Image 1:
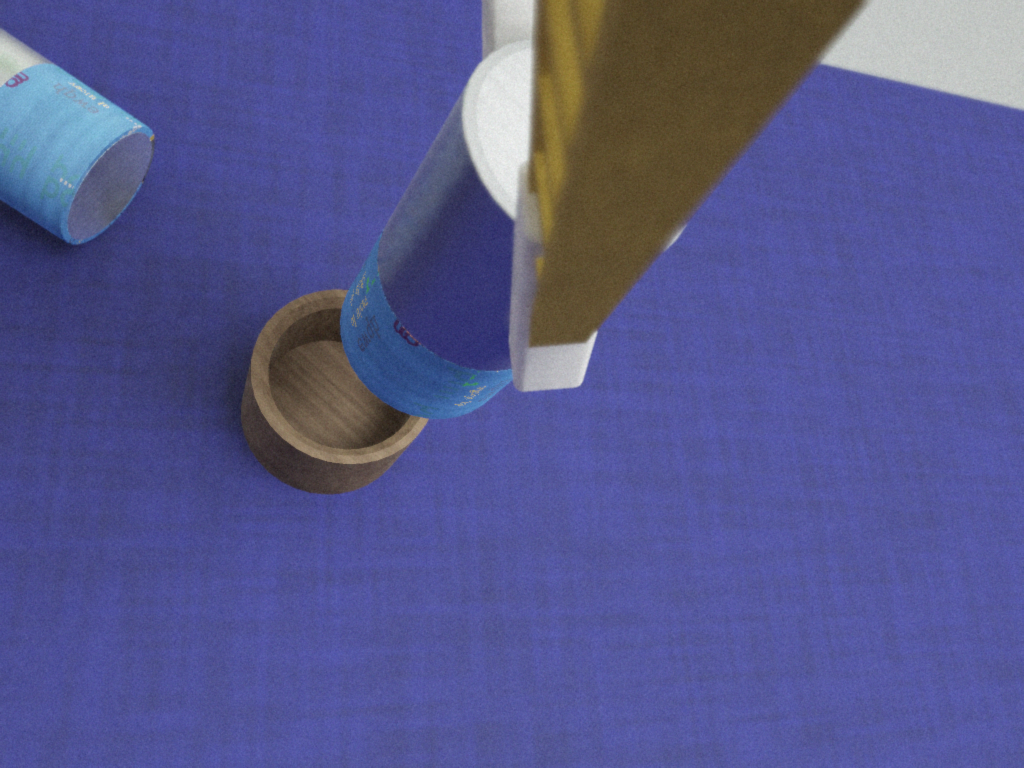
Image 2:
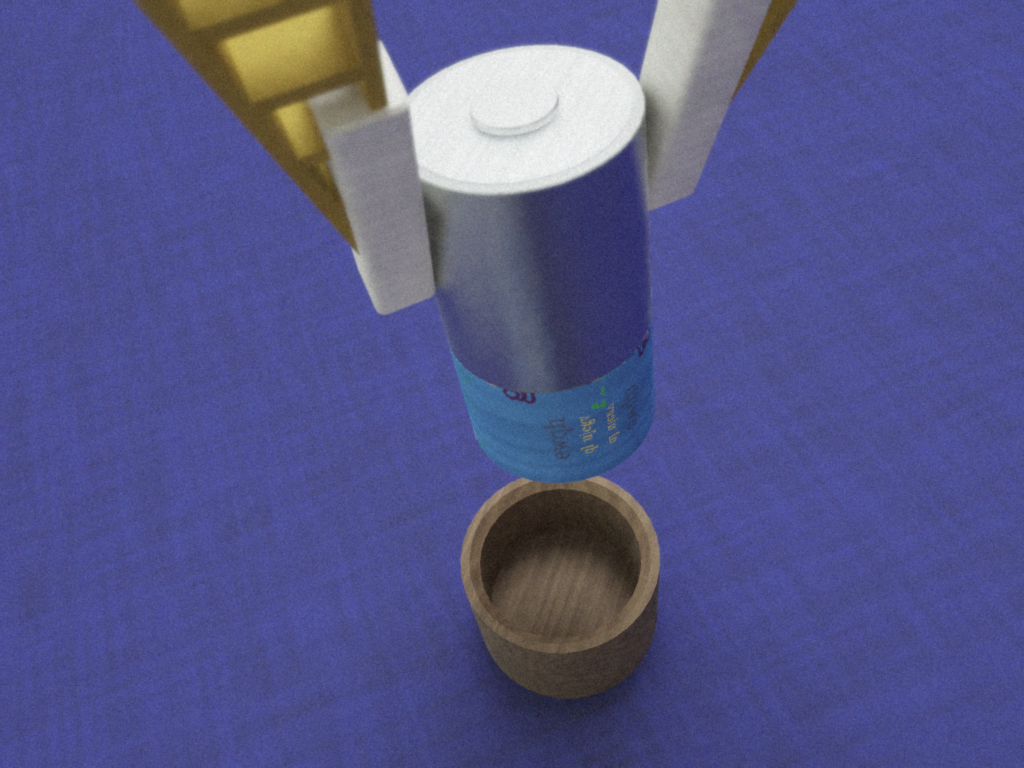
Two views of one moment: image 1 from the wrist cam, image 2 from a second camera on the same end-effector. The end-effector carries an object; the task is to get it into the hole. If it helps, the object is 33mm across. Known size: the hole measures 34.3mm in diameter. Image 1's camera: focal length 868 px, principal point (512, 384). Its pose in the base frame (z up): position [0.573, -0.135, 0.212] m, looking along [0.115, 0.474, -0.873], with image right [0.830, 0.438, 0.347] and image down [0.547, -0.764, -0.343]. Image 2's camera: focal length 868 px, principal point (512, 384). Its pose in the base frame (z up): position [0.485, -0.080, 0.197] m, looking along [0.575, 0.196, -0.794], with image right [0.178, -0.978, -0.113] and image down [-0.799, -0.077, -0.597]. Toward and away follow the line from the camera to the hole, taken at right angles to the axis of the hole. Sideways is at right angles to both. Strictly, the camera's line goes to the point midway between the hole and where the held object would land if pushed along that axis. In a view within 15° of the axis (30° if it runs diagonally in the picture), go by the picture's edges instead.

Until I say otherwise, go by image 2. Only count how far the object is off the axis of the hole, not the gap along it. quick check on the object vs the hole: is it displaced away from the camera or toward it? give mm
away from the camera, 9 mm

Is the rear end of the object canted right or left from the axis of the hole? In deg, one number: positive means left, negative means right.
+1

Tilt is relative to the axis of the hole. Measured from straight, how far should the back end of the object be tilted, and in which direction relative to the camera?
4°, toward the camera

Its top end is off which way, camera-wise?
Away from the camera.

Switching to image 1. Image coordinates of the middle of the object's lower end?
(427, 335)

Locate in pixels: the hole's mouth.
(347, 373)

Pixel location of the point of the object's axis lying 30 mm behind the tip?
(490, 259)

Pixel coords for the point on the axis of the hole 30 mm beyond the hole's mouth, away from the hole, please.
(375, 319)

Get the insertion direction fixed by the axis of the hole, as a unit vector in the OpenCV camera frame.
[-0.35, 0.34, 0.87]

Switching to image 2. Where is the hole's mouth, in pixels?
(559, 555)

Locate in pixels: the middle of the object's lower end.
(562, 407)

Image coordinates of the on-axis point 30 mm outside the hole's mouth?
(547, 483)

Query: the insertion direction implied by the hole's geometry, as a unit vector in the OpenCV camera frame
[0.11, 0.60, 0.79]

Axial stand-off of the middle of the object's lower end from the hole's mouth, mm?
40 mm

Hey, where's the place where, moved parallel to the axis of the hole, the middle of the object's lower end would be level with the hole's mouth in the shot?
(574, 513)

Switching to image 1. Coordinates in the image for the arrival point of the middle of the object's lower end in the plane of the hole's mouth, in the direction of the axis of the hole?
(381, 404)

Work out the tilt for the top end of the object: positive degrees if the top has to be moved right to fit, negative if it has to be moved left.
-3°
